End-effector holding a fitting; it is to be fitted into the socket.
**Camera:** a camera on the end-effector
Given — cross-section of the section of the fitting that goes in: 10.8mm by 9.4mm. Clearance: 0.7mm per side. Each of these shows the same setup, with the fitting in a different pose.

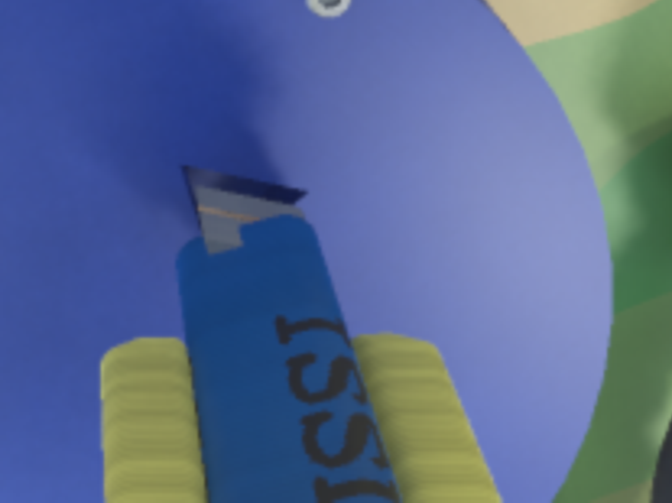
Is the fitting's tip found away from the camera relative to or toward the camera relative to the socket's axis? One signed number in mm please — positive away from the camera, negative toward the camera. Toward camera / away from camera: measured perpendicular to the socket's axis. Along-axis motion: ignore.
0.1
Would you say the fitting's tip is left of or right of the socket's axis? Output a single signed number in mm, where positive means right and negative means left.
0.3
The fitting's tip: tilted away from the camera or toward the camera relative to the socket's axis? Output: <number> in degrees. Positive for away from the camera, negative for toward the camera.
0.2
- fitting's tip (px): (239, 222)

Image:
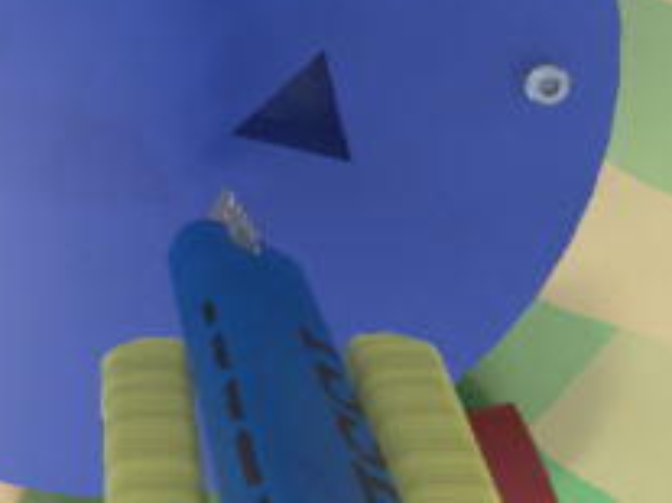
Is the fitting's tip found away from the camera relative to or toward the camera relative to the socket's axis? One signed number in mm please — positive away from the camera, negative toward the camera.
6.8
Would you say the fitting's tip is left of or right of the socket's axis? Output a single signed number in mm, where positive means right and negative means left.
-10.7
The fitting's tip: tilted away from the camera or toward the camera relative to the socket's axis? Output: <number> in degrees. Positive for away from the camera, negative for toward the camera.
6.9
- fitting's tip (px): (227, 242)

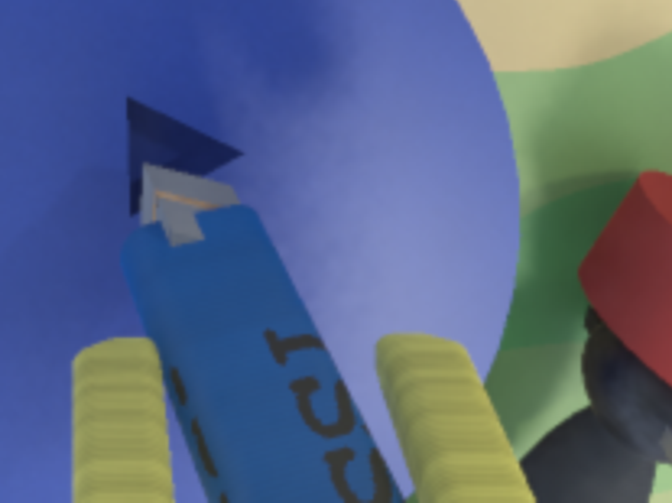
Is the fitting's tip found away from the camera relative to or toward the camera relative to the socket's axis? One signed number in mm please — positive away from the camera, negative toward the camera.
2.5
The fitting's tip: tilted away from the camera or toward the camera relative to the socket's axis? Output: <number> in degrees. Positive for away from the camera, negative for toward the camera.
-15.5
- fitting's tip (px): (170, 196)

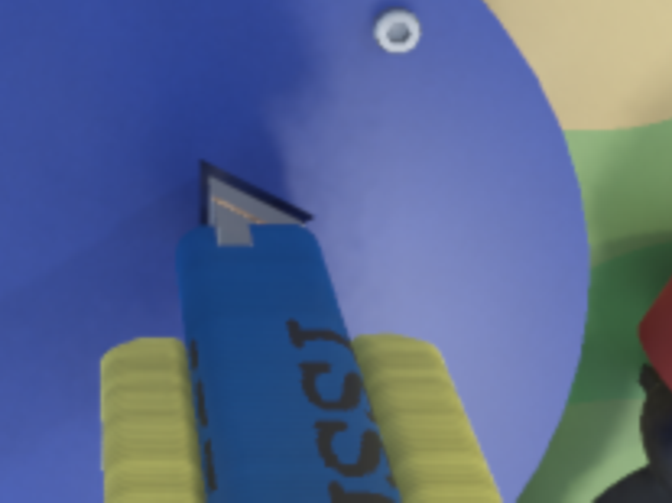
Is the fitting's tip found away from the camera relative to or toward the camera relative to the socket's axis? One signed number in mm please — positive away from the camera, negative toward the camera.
0.0
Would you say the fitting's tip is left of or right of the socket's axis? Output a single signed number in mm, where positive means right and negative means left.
0.0
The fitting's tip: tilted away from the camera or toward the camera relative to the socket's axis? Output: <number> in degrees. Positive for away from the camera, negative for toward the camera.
0.0
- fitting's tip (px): (239, 222)

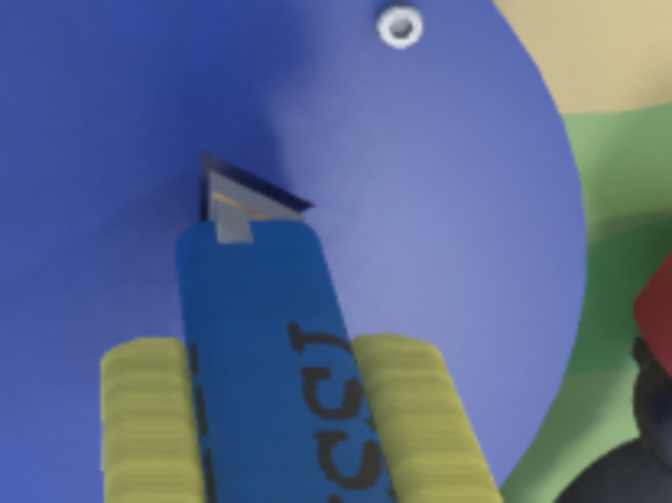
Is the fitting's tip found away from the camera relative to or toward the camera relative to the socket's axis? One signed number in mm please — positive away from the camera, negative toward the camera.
-0.1
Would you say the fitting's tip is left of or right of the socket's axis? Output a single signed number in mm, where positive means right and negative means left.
-0.1
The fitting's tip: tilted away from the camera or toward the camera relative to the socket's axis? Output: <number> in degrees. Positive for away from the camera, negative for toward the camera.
0.0
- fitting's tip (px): (239, 214)

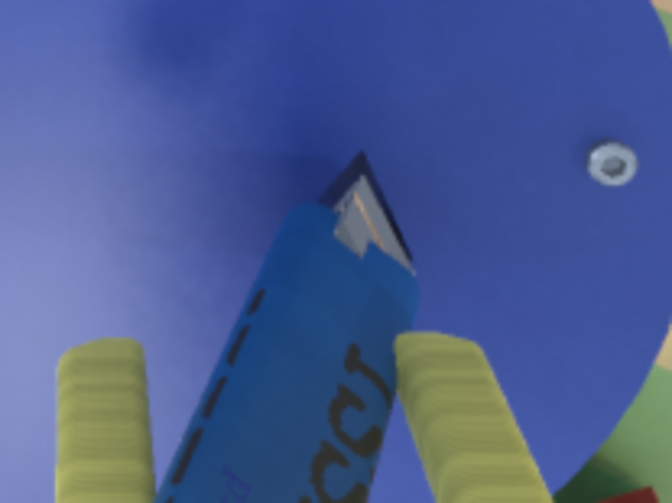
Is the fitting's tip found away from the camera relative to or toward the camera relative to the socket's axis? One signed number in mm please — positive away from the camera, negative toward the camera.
0.0
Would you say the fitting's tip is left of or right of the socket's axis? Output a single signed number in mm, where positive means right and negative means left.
0.6
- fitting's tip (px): (360, 229)
